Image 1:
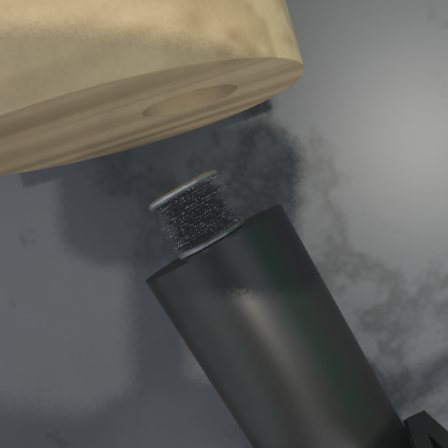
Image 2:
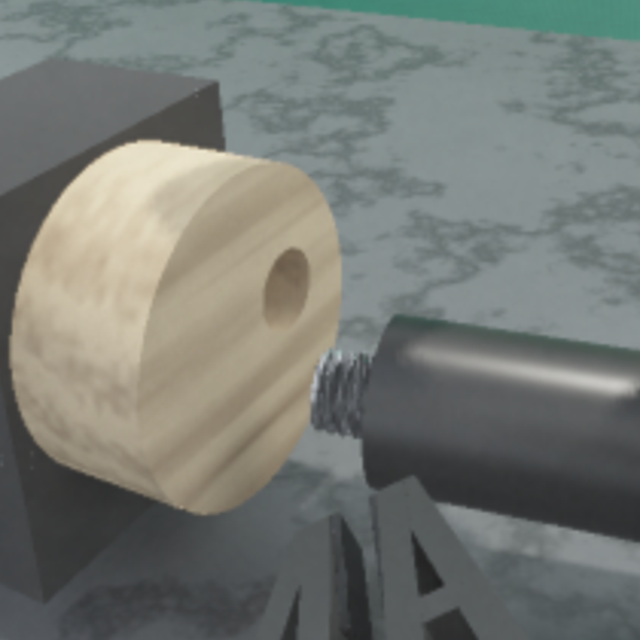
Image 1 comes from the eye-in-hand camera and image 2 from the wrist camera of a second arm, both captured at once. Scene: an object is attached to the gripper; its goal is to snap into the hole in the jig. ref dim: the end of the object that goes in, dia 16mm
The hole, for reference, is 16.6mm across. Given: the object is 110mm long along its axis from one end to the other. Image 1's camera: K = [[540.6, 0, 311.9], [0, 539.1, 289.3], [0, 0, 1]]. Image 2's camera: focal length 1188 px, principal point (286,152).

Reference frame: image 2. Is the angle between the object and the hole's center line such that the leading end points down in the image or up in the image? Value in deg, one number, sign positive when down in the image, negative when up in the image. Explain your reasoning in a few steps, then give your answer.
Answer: Leading end at (322,389)
50 mm back along its center line: (600,437)
If it were straight, that would be at (585,463)
The difference has a component of 27.3 px up in the image
At about 6.12 px/mm, that's 27.3 / 6.12 = 4.5 mm
Its rear end leans asin(4.5 / 50) = 5° that way, so its leading end points down in the image
=> 5

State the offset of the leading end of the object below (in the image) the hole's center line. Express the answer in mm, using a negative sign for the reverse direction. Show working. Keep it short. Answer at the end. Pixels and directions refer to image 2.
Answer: Leading end at (322,389), hole at (287,290)
Gap along the axis ≈ 12.7 mm
Pushed straight in, it lands at (265,372)
Its miss has a component of 85.6 px down in the image
Scale that way ≈ 5.29 px/mm
Offset = 85.6 / 5.29 = 16.2 mm
=> 16.2

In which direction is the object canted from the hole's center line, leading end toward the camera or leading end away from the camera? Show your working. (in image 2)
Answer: If it were straight, the object would be seen about 62° from end-on
It's seen about 73° from end-on
Its rear end leans 73 - 62 = 11° away from the camera, so its leading end points toward the camera
=> toward
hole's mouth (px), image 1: (190,101)
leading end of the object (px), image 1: (181,187)
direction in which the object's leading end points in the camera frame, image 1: [-0.48, -0.85, -0.23]
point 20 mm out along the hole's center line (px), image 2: (378,311)
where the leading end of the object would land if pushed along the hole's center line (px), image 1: (159,124)

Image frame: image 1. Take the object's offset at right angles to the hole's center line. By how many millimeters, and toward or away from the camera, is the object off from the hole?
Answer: 14.8 mm away from the camera.

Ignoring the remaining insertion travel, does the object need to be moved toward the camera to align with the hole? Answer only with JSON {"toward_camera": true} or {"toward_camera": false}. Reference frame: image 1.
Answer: {"toward_camera": true}

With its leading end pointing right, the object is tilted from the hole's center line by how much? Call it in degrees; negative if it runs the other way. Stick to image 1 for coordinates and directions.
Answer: -12
